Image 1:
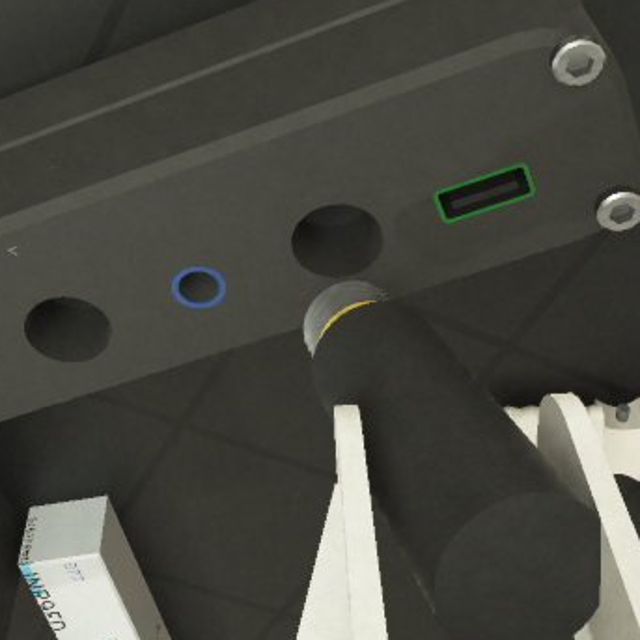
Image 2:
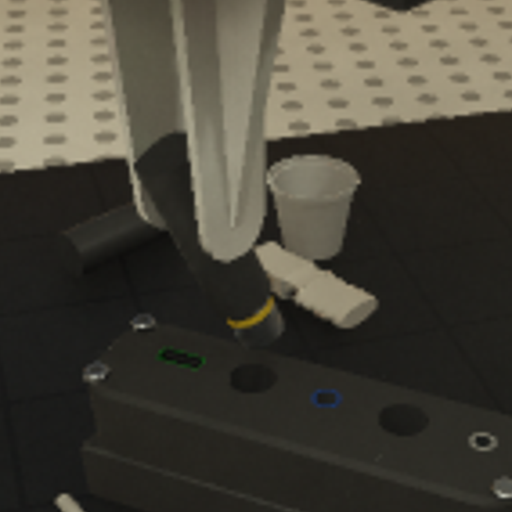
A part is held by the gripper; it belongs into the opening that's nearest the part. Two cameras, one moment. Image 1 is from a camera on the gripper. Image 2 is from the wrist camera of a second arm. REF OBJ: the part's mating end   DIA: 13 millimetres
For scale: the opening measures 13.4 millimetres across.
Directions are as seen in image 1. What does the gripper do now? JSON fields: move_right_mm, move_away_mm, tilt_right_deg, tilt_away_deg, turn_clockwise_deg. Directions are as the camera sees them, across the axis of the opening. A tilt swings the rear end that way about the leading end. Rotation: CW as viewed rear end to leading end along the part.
{"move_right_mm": -0.2, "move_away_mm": -4.9, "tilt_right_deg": -13, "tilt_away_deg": 17, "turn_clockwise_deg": 0}
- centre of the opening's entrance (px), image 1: x=337, y=241
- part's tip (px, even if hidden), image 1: x=348, y=323
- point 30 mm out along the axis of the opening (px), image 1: x=355, y=395
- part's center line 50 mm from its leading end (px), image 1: x=497, y=540
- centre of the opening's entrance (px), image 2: x=252, y=378
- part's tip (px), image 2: x=261, y=332
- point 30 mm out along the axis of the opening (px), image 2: x=247, y=281
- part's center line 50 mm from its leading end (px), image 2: x=177, y=174
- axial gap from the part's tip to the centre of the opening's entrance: 12.0 mm
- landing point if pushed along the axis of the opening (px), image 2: x=263, y=369
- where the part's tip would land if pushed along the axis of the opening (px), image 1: x=341, y=267

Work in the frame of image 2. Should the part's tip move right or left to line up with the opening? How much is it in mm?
left, 3.1 mm

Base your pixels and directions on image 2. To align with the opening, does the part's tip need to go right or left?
left
